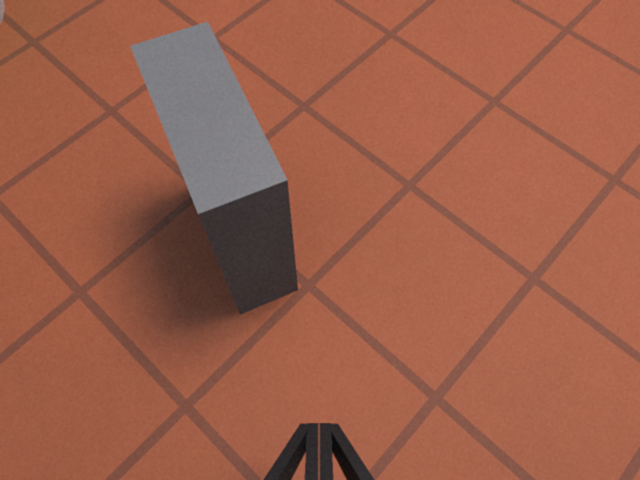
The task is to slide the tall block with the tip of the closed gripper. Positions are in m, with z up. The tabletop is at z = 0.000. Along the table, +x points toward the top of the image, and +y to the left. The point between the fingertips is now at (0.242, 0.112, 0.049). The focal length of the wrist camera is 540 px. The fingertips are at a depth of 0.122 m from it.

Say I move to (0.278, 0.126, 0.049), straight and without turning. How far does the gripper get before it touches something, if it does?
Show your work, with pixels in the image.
Path of the gripper's tip: (319, 431) to (263, 281)
Height above the table: 0.049 m to 0.049 m
Nothing is in the way.
Answer: All the way
